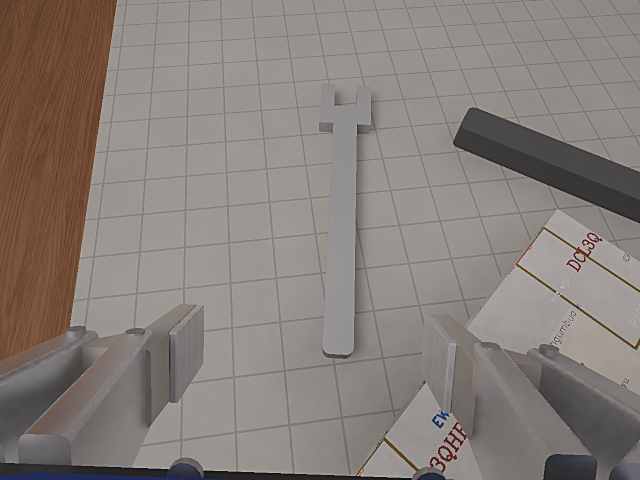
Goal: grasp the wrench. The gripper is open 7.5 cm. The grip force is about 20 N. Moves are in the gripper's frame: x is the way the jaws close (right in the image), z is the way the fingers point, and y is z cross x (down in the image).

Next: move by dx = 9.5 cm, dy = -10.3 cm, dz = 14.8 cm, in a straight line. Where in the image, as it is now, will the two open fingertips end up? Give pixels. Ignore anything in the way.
[409, 111] and [522, 116]

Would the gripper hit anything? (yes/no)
no

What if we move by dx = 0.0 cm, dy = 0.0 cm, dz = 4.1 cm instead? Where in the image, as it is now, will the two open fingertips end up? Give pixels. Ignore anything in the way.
[229, 301] and [399, 308]

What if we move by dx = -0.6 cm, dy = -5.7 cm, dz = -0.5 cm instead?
[180, 164] and [418, 174]
